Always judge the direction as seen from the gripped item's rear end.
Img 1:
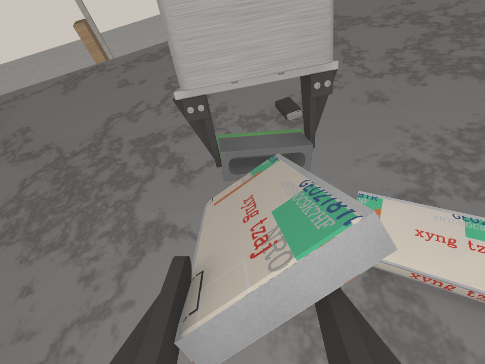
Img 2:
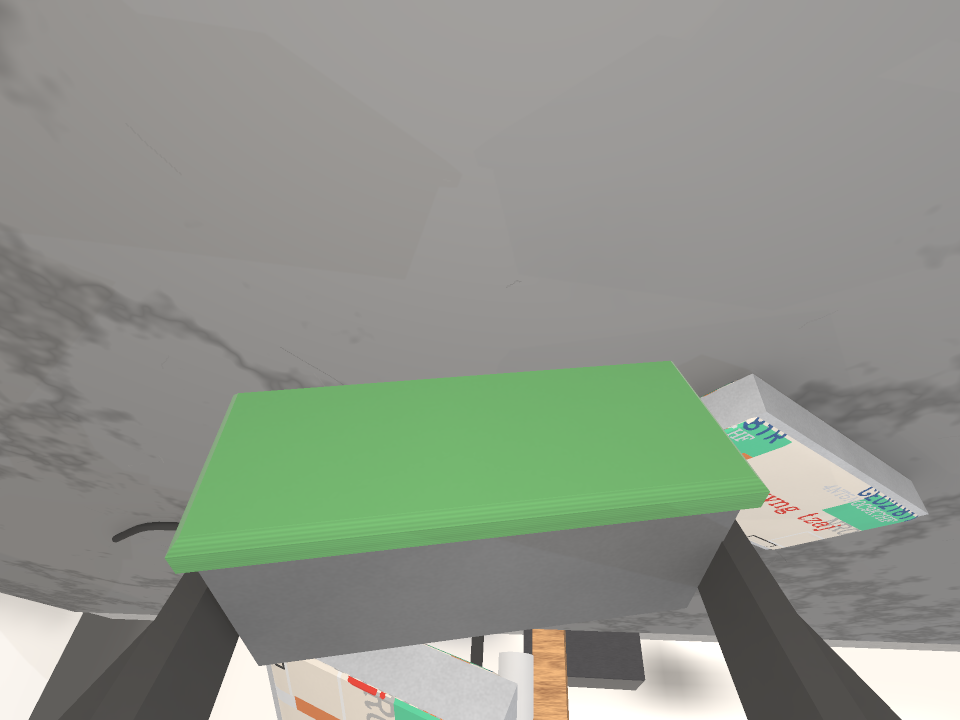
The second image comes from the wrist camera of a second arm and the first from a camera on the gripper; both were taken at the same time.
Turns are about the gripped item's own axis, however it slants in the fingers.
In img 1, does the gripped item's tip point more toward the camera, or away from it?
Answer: away
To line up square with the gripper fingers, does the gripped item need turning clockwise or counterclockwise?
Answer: clockwise
